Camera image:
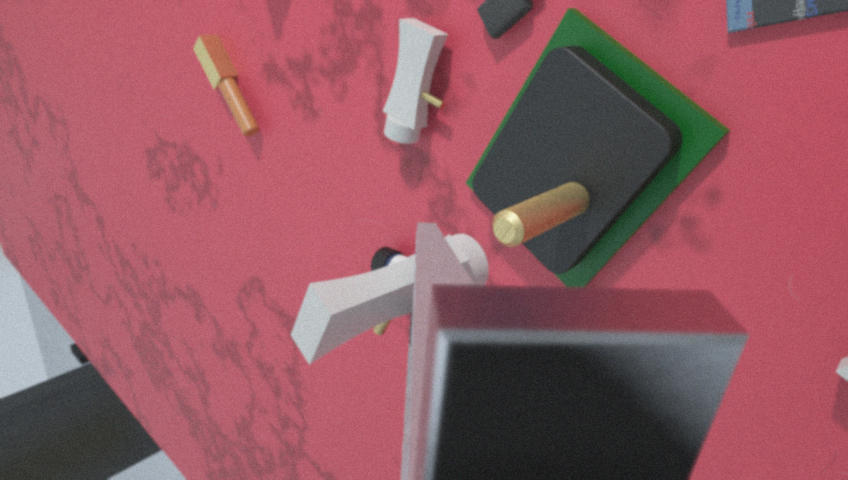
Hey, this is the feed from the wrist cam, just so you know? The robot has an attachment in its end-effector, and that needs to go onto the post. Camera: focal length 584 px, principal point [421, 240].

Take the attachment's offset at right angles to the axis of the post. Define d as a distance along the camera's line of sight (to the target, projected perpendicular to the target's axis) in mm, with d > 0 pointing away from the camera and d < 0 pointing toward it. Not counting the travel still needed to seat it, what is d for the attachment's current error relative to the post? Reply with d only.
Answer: -3.2

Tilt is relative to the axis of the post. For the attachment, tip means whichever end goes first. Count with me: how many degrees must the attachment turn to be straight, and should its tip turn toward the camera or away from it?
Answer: 3 degrees, away from the camera.

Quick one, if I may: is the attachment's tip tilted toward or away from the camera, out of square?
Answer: Toward

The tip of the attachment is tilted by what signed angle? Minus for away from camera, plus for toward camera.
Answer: +3°

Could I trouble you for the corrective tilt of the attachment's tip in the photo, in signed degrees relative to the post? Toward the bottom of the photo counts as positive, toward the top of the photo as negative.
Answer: -3°

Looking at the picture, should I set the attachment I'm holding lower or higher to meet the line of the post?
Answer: higher
